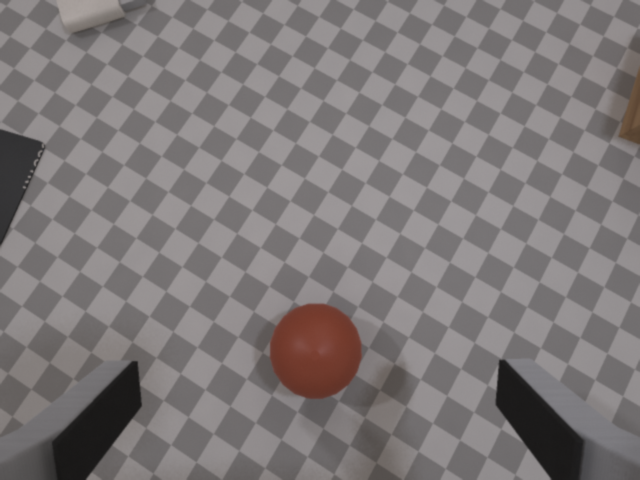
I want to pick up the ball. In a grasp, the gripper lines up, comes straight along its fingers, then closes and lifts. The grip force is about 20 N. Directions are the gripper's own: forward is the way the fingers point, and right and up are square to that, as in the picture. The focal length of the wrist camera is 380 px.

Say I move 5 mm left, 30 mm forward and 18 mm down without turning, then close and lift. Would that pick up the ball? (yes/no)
no
